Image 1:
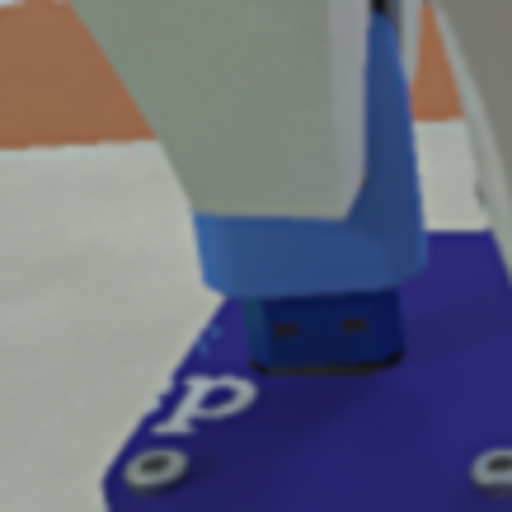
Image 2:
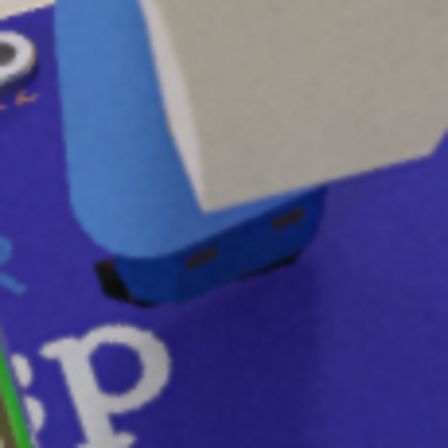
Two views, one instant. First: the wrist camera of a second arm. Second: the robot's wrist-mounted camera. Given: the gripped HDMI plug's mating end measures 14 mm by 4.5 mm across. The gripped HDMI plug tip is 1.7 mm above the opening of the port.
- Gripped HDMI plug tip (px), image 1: (328, 353)
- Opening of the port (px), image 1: (324, 362)
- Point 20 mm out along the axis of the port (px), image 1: (291, 162)
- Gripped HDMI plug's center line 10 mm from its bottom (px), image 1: (314, 259)
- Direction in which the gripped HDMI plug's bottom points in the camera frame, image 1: [0.07, 0.88, 0.47]
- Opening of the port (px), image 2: (208, 258)
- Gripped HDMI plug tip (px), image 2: (228, 252)
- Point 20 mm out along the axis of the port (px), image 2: (175, 38)
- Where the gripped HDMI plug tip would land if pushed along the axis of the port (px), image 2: (230, 270)
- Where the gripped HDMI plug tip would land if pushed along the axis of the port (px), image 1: (330, 370)
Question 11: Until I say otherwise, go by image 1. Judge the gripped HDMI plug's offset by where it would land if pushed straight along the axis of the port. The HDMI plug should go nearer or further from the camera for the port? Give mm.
Further, 1.8 mm.
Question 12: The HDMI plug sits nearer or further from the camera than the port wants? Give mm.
Nearer, 1.8 mm.
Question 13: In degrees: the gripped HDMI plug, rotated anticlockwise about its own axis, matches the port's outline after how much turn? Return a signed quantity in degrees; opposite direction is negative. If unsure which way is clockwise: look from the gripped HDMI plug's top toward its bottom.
-11
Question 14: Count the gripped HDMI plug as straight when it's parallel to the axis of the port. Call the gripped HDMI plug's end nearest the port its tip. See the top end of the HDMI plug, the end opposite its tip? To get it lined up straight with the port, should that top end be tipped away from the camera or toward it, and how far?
Away from the camera, 7 degrees.
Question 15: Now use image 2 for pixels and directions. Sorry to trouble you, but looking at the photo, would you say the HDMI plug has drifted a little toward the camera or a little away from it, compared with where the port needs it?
toward
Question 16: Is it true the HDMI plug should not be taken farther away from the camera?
No
